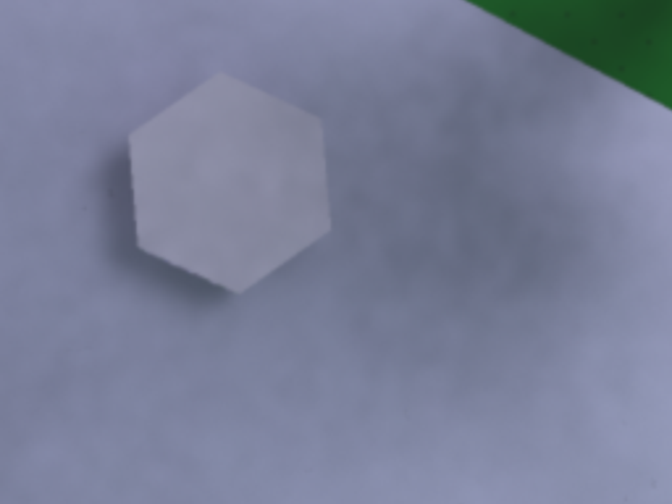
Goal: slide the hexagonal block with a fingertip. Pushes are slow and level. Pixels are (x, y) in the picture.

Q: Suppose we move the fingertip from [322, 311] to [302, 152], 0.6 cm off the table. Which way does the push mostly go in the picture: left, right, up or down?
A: up

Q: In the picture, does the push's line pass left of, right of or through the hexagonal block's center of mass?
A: Right of it

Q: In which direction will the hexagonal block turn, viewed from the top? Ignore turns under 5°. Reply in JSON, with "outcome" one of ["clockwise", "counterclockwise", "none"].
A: {"outcome": "counterclockwise"}
